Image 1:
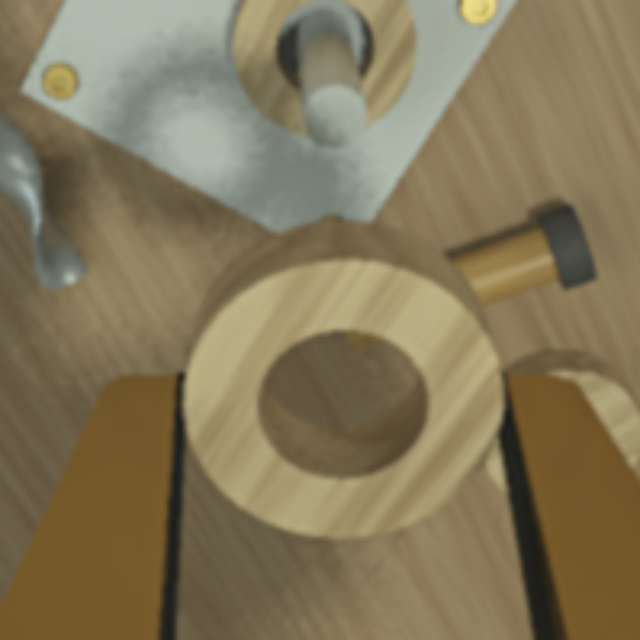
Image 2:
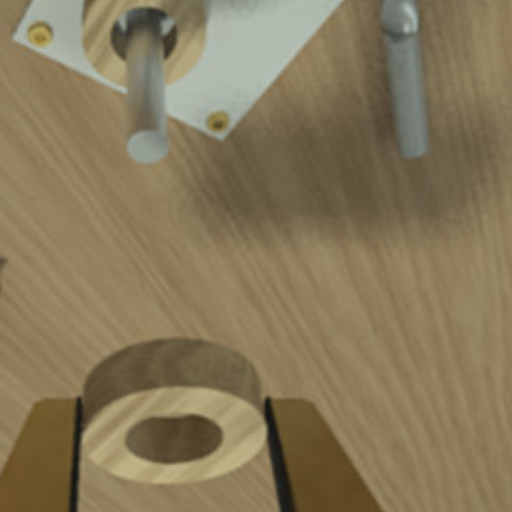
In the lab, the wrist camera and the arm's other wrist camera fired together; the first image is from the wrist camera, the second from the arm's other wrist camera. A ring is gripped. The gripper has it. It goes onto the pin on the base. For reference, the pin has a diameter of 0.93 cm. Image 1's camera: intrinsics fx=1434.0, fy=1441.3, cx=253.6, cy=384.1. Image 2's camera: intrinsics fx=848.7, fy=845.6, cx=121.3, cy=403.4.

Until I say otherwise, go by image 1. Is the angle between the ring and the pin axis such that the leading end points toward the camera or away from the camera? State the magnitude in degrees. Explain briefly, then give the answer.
Leading end at [339, 358]
10 mm back along its center line: [343, 407]
If it were straight, that would be at [344, 403]
The difference has a component of 3.0 px away from the camera
At about 9.12 px/mm, that's 3.0 / 9.12 = 0.3 mm
Its back end leans asin(0.3 / 10) = 2° that way, so its leading end points toward the camera
Final answer: toward, 2°
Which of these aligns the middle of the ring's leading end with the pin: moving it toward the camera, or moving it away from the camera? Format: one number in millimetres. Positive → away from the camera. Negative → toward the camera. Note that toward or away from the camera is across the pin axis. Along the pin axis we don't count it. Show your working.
Image 1: leading end at [339, 358], pin at [335, 117]
Image 2: leading end at [171, 391], pin at [147, 147]
Let g be the gap along the axis, d the offset away from image 1's camera, and s the offset to the right in image 1
s ≈ -3.1 mm
In image 1 it looks 24.2 mm out along the axis: 0.29 g + 0.96 d + 0.02 s = 24.2
In image 2 it looks 41.3 mm out along the axis: 0.66 g - 0.75 d + 0.07 s = 41.3
Solving: g = 68.2 mm, d = 4.7 mm
Final answer: -4.7
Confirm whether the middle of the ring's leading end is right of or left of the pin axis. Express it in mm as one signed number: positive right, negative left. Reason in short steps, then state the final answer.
Leading end at [339, 358], pin at [335, 117]
Gap along the axis ≈ 68.3 mm
Pushed straight on, it lands at [318, 151]
Its miss has a component of 21.2 px left
Scale that way ≈ 6.92 px/mm
Offset = 21.2 / 6.92 = 3.1 mm
Final answer: -3.1
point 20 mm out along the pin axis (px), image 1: [341, 161]
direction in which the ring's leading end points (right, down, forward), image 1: [0.02, -0.49, 0.87]
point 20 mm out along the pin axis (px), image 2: [150, 212]
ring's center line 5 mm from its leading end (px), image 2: [172, 415]
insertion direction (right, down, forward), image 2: [-0.01, -0.85, 0.53]
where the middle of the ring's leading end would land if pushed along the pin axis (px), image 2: [159, 128]
